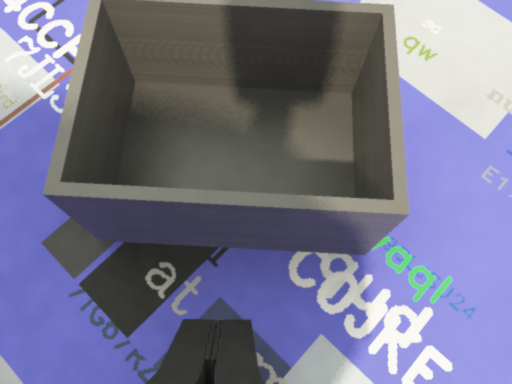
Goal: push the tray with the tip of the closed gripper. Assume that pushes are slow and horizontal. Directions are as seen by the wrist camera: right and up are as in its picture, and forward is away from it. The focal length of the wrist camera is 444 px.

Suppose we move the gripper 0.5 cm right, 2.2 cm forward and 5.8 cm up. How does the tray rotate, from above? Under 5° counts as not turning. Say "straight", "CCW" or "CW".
straight

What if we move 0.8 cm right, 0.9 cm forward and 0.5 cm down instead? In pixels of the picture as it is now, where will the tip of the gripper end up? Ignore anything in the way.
[242, 353]
